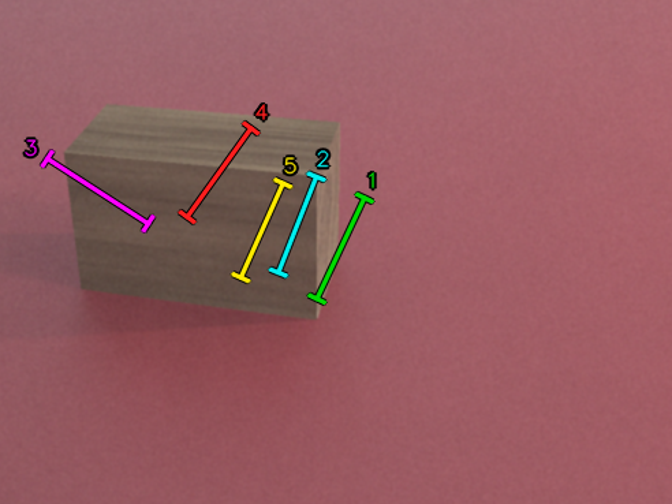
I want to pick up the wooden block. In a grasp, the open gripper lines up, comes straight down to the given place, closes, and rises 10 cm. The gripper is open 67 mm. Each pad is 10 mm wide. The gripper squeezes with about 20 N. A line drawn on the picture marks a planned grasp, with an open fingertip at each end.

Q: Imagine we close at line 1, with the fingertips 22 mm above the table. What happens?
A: A finger catches its edge, and pushes it aside.
